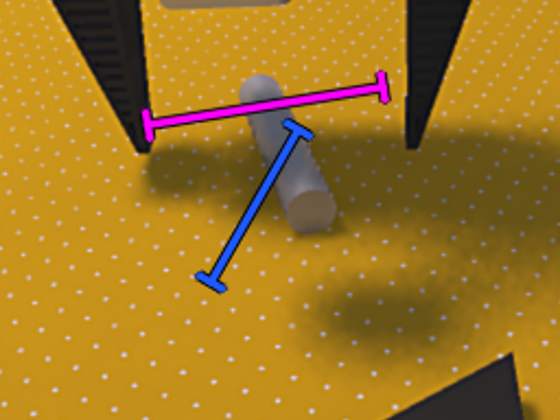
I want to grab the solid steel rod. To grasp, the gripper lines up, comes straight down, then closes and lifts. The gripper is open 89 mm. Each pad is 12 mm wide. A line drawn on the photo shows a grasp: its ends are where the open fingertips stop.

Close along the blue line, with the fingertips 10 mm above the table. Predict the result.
A finger hits the solid steel rod on the way in.
